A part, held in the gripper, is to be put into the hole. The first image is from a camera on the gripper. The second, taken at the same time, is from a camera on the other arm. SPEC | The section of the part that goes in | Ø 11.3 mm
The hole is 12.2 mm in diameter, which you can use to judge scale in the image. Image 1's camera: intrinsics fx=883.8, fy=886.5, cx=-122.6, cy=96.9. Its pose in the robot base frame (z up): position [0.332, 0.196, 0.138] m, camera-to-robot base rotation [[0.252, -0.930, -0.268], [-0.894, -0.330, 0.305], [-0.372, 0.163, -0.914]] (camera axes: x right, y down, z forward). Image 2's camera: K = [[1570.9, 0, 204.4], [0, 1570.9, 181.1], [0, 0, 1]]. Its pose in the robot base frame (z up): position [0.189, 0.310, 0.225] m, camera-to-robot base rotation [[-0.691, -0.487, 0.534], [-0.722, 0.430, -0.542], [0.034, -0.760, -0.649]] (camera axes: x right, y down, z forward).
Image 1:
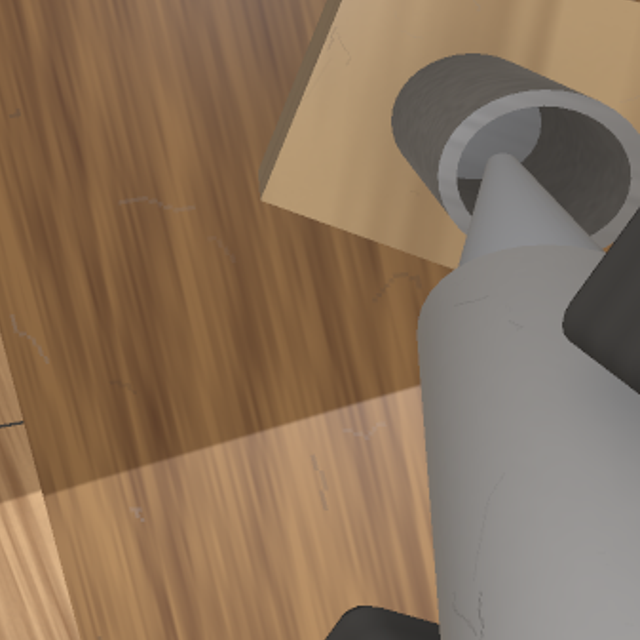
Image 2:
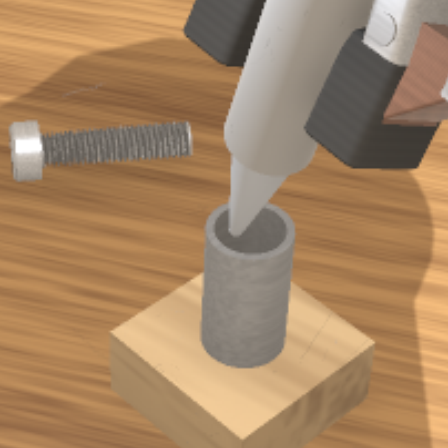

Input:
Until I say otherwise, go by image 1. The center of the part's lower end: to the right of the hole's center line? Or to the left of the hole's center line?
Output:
Left

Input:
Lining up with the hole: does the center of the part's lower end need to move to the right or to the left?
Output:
Right

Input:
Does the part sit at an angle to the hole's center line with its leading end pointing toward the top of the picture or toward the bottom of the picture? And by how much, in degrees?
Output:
14° up

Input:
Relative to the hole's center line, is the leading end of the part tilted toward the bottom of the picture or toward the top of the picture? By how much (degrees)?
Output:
14° up

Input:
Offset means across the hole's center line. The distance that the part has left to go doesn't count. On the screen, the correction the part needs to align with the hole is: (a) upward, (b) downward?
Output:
(b) downward

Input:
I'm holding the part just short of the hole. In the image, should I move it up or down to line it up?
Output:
down
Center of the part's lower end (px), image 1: (502, 165)
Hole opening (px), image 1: (541, 177)
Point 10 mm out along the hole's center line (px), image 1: (583, 210)
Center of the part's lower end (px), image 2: (235, 230)
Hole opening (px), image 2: (250, 229)
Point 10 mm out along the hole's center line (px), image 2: (253, 183)
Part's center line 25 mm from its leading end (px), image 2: (270, 136)
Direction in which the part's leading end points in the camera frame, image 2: [-0.20, 0.60, 0.78]
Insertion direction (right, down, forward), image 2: [-0.03, 0.76, 0.65]
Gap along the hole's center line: 1.5 mm
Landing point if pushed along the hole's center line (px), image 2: (235, 237)
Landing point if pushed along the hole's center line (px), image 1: (497, 161)
